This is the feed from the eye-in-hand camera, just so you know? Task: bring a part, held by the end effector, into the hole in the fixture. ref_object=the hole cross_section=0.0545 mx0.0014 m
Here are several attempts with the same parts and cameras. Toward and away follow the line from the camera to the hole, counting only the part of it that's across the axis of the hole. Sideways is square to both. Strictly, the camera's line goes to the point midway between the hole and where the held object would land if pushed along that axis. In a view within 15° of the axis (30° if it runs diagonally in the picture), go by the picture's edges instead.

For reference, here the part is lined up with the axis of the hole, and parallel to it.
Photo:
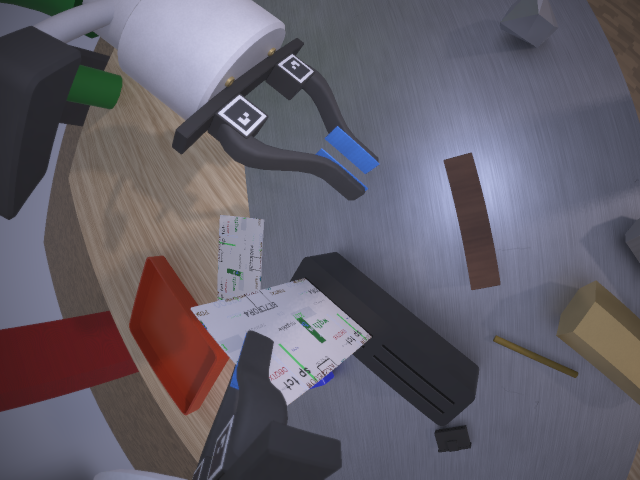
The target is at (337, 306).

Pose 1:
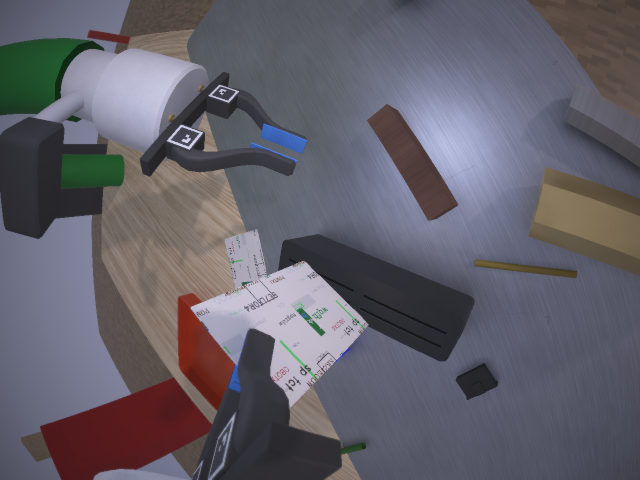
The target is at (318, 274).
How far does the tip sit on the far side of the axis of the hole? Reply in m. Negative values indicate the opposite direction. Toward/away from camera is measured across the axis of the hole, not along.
-0.0183
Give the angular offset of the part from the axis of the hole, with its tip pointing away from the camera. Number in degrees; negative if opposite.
6

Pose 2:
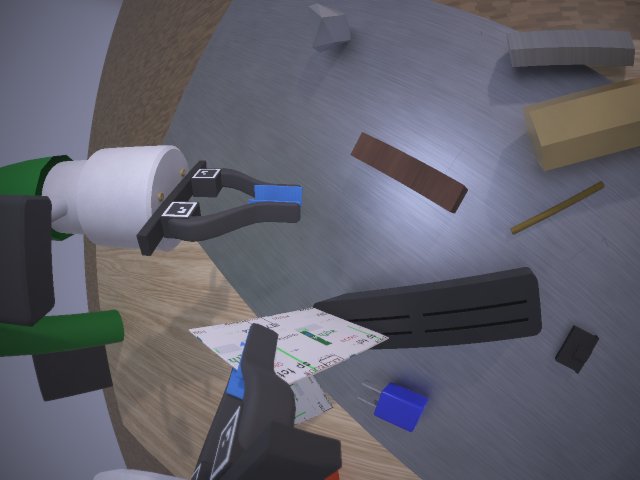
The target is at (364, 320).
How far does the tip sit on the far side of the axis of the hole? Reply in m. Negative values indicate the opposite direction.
0.0083
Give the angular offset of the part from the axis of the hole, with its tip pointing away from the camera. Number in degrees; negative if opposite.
-3

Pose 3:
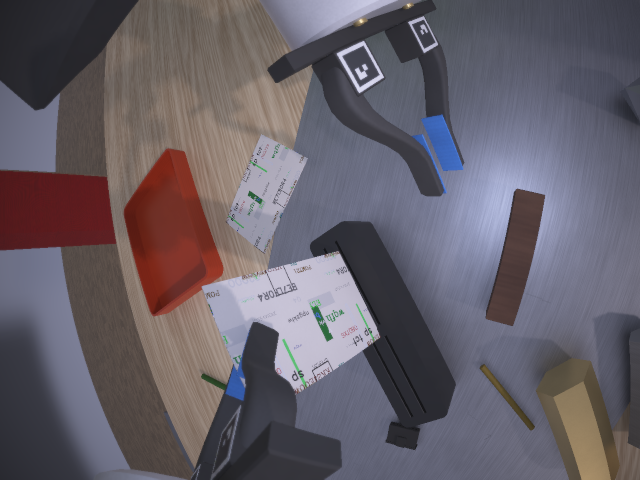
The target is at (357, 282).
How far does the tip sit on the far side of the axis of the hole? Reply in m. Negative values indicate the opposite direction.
-0.0005
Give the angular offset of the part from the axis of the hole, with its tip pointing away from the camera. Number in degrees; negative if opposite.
-12

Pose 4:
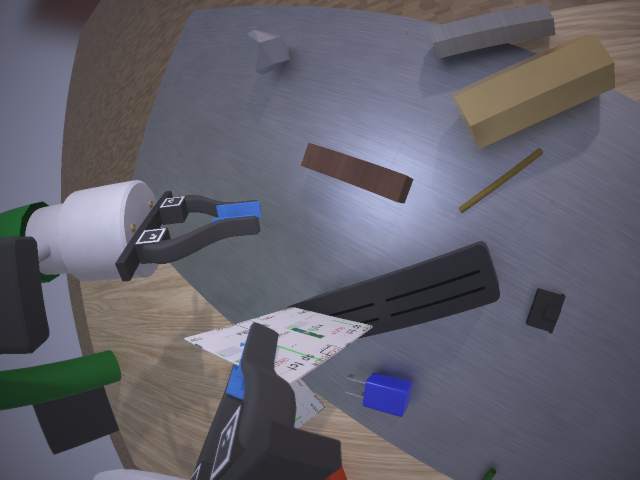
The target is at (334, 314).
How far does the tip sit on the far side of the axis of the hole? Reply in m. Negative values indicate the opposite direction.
0.0001
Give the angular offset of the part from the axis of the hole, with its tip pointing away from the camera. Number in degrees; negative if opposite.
4

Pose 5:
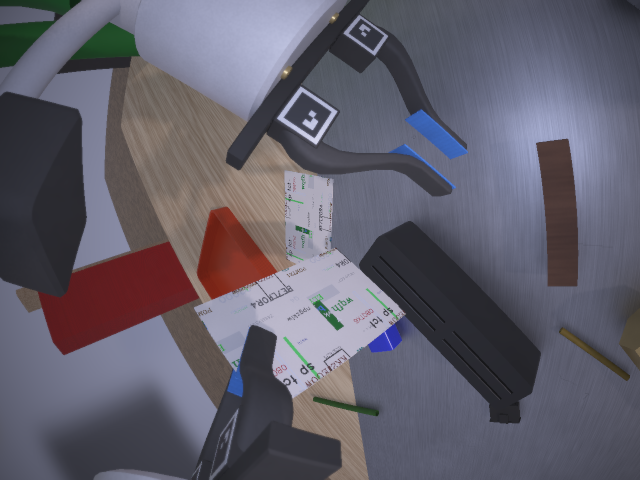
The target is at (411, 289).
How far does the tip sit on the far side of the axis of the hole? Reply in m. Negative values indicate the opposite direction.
0.0022
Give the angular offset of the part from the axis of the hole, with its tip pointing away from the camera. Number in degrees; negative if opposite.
-5

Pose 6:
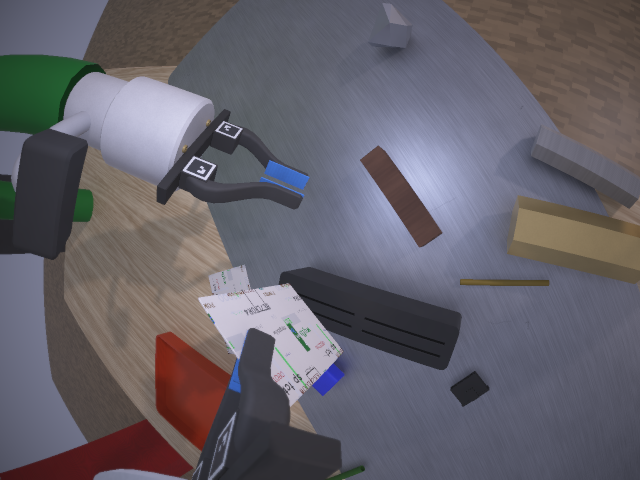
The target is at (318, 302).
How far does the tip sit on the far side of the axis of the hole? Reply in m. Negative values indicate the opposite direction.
-0.0084
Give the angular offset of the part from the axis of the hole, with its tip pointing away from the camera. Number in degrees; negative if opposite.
10

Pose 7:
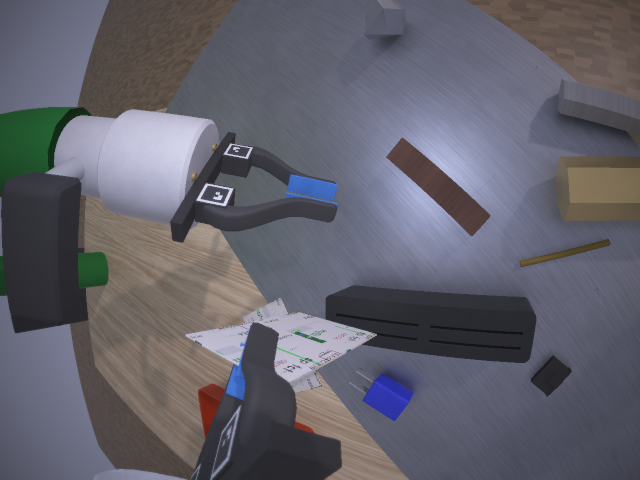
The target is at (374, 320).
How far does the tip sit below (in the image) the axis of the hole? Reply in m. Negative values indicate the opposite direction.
-0.0005
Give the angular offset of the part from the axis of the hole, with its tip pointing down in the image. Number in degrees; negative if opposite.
6
